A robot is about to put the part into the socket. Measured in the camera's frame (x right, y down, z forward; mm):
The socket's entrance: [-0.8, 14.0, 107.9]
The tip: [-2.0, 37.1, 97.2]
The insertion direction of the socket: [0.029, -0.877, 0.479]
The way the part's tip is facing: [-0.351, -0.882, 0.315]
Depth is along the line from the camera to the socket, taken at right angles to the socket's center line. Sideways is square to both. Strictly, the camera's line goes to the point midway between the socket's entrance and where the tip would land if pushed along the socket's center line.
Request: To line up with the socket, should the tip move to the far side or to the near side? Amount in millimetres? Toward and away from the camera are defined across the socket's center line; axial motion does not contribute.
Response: Near side, 1.7 mm
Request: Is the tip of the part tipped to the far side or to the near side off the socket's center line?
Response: Near side
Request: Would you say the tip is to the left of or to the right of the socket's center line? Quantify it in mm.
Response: Left, 0.4 mm
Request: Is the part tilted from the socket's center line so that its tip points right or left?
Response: Left
